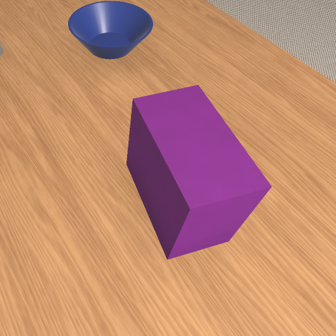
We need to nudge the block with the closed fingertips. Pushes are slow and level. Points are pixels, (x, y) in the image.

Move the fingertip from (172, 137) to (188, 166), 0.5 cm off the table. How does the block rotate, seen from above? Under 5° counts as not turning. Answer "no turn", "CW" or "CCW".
CW
